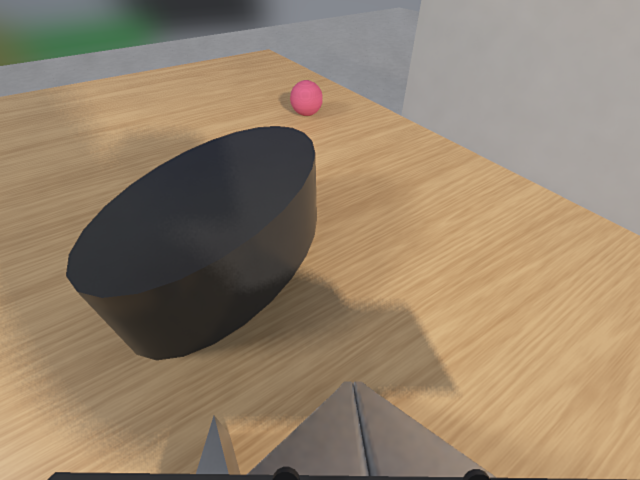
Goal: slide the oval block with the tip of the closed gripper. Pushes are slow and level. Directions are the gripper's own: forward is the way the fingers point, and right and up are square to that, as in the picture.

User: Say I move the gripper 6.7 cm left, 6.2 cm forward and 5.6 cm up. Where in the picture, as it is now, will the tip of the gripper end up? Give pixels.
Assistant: (222, 230)

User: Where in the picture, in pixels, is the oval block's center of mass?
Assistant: (226, 223)

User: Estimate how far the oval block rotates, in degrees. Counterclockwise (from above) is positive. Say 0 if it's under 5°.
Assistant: 0

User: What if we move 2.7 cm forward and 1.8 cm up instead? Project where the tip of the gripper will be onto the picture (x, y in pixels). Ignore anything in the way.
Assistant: (347, 317)

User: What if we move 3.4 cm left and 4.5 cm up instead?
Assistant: (258, 264)

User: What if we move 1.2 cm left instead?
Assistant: (319, 388)

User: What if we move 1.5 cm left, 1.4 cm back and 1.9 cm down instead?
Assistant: (307, 468)
